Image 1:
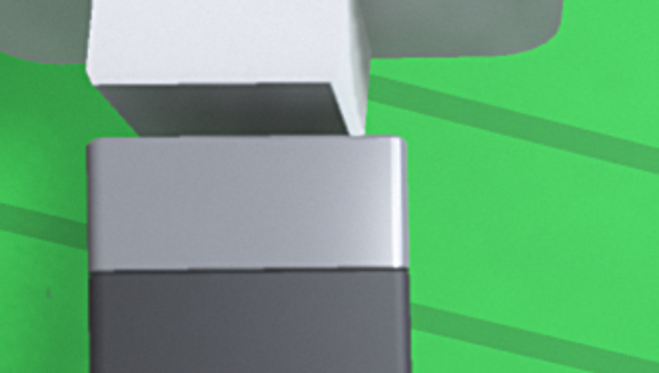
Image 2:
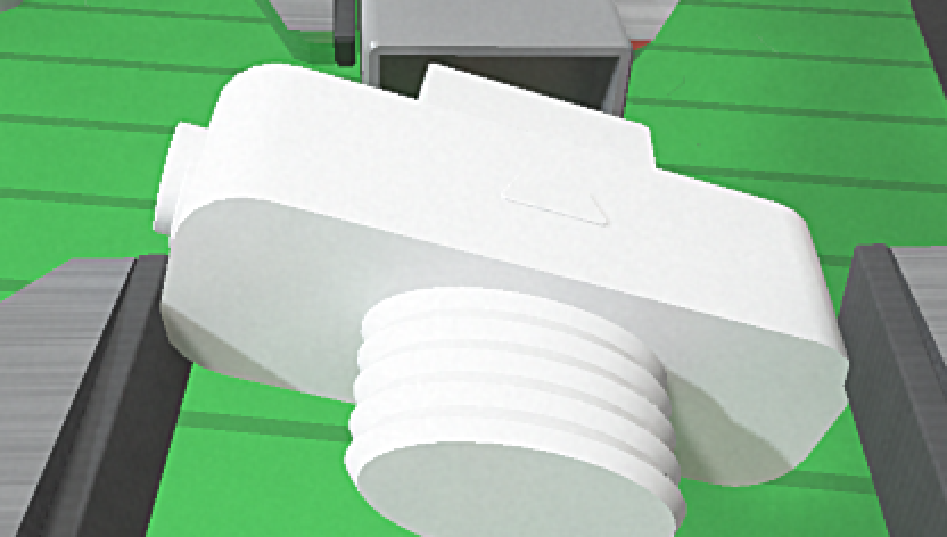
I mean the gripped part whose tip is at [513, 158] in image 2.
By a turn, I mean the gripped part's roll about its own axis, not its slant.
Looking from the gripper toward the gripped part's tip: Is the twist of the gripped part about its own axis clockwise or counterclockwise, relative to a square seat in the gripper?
clockwise

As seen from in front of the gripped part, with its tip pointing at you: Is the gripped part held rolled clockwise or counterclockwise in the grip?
counterclockwise

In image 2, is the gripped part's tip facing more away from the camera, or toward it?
away
